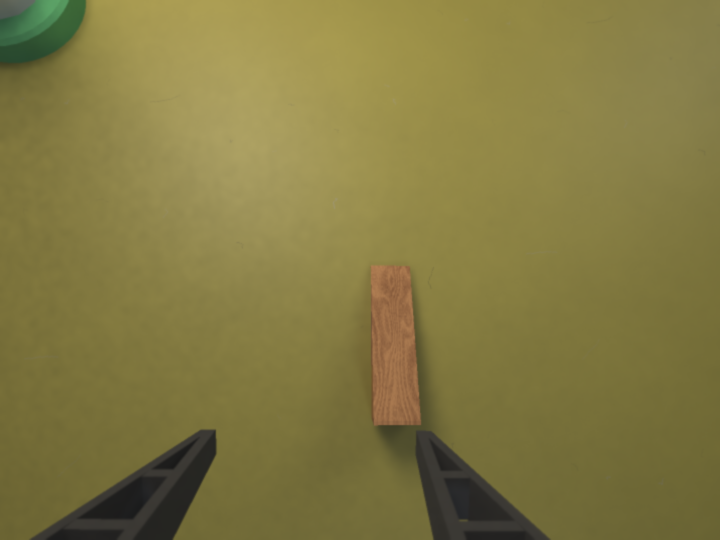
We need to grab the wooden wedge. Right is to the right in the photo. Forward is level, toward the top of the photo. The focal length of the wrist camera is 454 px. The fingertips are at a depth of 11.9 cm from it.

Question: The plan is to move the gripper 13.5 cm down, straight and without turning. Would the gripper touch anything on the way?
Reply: Yes

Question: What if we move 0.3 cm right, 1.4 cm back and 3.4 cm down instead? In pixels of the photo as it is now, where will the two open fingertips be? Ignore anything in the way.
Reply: (252, 470) and (411, 471)

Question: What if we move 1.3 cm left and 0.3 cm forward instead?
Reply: (168, 428) and (367, 429)
